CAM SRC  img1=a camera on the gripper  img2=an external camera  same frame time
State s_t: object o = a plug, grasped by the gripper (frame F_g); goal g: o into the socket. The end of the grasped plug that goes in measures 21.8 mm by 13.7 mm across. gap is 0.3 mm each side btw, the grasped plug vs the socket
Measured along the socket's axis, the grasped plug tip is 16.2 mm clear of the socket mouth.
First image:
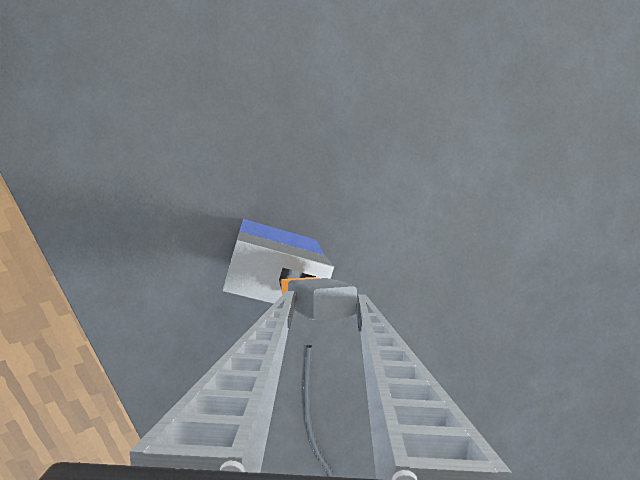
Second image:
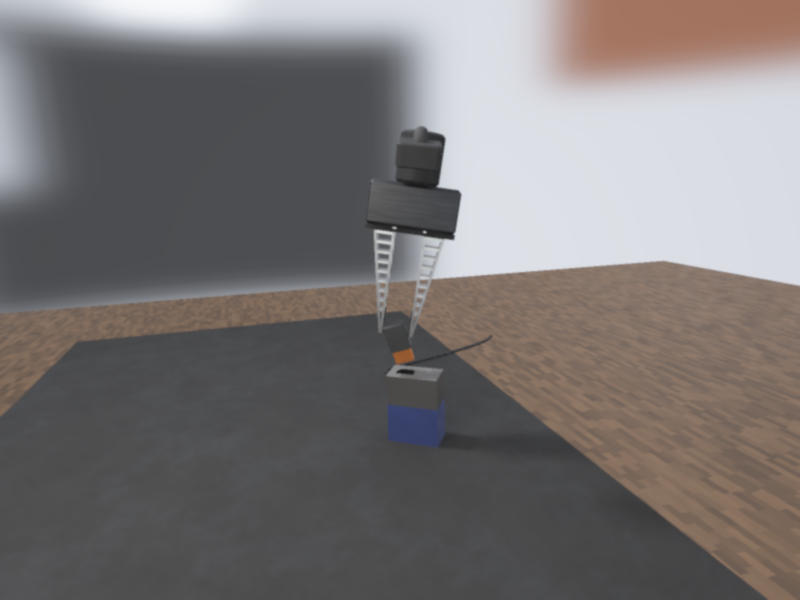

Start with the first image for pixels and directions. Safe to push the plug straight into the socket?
No. Tilt the plug's back end 16° left and 3° farther from the camera, pivoting on its leading end. Turn it 15° clockwise, as seen from its back end. Then slide it straight in.
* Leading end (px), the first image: (298, 289)
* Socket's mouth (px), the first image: (296, 282)
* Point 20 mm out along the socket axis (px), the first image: (299, 291)
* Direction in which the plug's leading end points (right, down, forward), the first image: [-0.40, -0.01, 0.92]
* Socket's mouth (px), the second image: (406, 371)
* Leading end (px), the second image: (405, 359)
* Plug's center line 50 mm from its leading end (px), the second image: (392, 324)
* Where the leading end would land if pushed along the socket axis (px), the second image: (406, 371)
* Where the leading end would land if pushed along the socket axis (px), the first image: (296, 282)
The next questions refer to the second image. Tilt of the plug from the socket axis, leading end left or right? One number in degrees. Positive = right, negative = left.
15
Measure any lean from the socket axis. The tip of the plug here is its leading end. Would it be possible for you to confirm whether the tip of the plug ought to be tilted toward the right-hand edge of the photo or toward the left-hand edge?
It ought to be tilted toward the left-hand edge.
